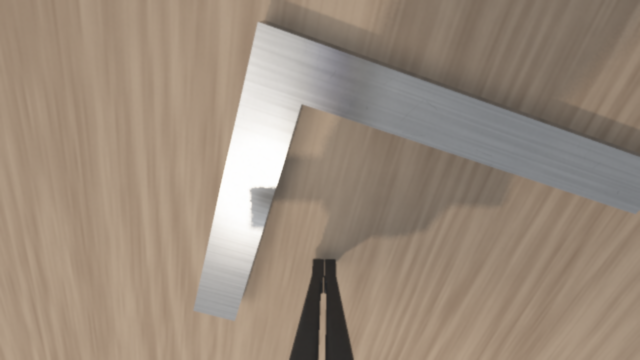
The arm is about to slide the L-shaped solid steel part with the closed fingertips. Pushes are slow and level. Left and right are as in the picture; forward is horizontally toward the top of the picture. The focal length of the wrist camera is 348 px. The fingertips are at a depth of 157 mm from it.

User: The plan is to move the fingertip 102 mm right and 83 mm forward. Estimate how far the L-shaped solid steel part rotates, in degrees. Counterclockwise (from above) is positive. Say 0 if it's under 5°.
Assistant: 21

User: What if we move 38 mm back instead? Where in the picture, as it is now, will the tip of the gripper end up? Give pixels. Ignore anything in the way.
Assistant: [323, 323]

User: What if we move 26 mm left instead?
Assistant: [267, 263]

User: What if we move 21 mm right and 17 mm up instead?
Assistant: [375, 294]
